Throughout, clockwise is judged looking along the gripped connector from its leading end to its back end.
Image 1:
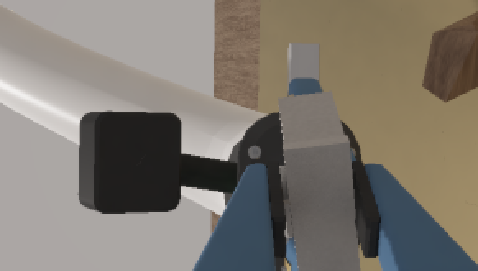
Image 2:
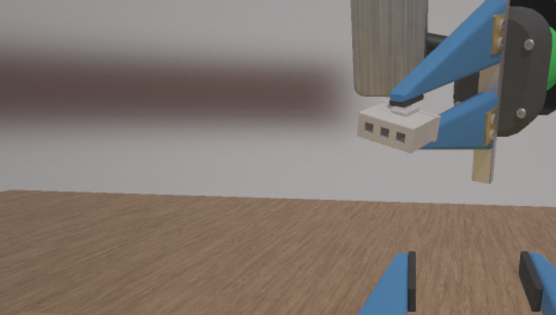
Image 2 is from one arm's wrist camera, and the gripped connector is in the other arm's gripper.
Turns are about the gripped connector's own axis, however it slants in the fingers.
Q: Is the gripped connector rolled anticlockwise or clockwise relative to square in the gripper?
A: clockwise
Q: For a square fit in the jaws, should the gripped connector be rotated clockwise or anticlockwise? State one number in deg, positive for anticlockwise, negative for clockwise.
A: 8.1
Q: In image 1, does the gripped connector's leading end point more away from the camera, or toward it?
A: away
